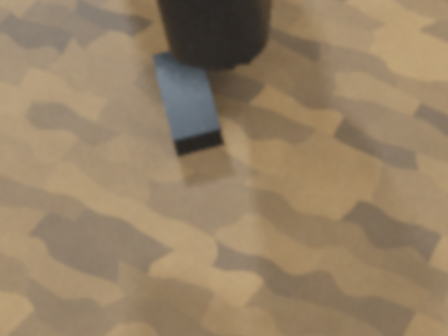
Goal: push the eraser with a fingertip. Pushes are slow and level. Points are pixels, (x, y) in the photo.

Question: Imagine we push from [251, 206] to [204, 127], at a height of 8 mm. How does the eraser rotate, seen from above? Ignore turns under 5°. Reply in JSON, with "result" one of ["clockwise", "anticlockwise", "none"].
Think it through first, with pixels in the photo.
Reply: In the photo, it goes mostly up.
The center of mass is at [187, 99].
The push's line passes through the center of mass.
Pushing up, through the center of mass, slides it with almost no turn.
Answer: {"result": "none"}
